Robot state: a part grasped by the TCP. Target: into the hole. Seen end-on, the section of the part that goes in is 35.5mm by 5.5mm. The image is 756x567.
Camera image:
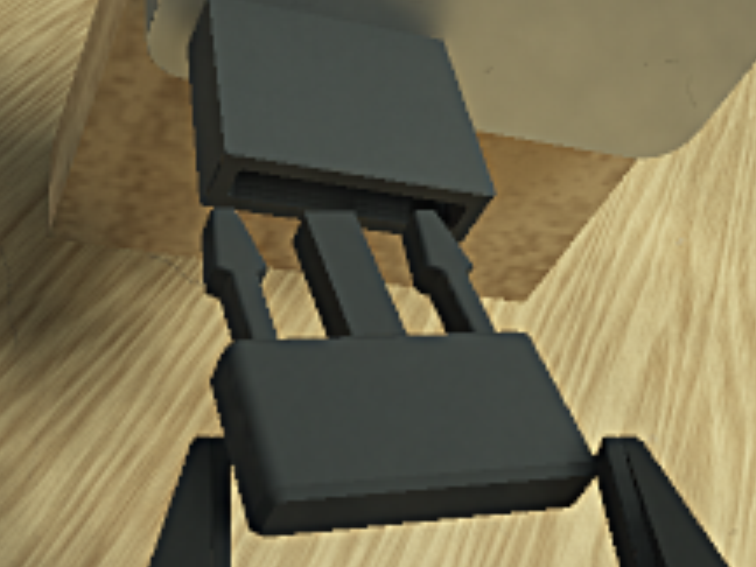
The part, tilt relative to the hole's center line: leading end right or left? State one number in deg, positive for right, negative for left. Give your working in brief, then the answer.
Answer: Leading end at (321, 224)
30 mm back along its center line: (405, 431)
If it were straight, that would be at (361, 441)
The difference has a component of 44.5 px right
At about 9.22 px/mm, that's 44.5 / 9.22 = 4.8 mm
Its rear end leans asin(4.8 / 30) = 9° that way, so its leading end points left
Answer: -9
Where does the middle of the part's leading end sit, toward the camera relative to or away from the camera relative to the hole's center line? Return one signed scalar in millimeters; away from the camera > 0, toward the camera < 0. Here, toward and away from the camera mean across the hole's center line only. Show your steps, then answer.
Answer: Leading end at (321, 224), hole at (349, 201)
Gap along the axis ≈ 13.0 mm
Pushed straight in, it lands at (308, 150)
Its miss has a component of 58.0 px toward the camera
Scale that way ≈ 4.65 px/mm
Offset = 58.0 / 4.65 = 12.5 mm
Answer: -12.5
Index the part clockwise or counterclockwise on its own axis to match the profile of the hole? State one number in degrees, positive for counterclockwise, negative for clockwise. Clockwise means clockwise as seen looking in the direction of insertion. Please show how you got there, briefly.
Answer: Across its leading end, its midline runs from (205, 223) to (429, 224)
Matched to the hole, that would run from (206, 220) to (428, 227)
So it's rolled about 2° counterclockwise
Answer: -2
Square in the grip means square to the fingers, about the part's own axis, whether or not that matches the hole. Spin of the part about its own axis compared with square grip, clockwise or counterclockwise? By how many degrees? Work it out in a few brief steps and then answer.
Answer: Across its leading end, its midline runs from (205, 223) to (429, 224)
Square in the fingers, that would run from (201, 246) to (437, 202)
So it's rolled about 16° clockwise
Answer: 16 deg clockwise
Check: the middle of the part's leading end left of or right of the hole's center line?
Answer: left
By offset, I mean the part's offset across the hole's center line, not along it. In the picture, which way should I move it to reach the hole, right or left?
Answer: right
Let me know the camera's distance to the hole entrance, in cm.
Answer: 16.6 cm
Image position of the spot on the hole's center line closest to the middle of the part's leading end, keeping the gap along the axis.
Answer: (365, 274)
